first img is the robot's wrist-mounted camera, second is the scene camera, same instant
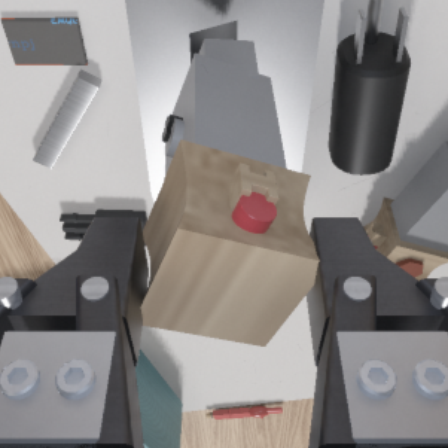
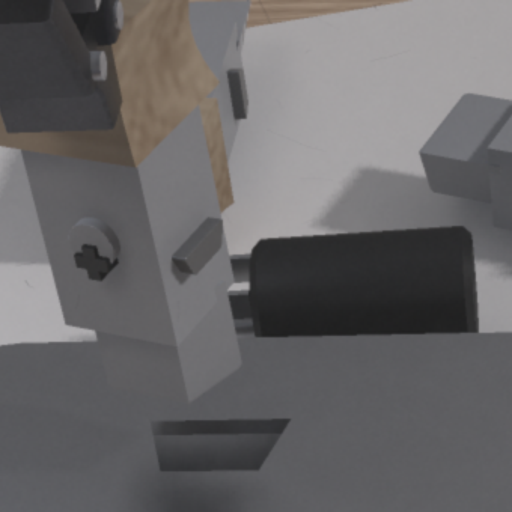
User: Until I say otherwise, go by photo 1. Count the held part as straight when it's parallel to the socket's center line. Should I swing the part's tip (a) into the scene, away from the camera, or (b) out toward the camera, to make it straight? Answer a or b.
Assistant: b
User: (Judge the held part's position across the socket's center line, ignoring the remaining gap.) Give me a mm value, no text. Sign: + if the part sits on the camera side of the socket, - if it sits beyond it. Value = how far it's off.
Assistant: 7.0
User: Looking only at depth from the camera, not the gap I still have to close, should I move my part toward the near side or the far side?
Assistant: Toward the far side.
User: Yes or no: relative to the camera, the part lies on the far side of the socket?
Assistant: No
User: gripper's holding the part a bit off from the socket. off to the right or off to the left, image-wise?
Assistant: to the right
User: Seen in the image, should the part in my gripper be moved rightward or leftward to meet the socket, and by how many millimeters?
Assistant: Leftward, 0.7 mm
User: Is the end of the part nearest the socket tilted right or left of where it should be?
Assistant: left
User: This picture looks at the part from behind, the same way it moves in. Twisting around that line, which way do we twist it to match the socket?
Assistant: Counterclockwise.
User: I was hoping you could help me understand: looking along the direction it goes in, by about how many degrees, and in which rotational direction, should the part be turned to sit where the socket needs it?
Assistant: 21.1° counterclockwise
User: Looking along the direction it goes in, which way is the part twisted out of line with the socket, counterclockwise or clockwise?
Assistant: It's twisted 21.1° clockwise out of line.
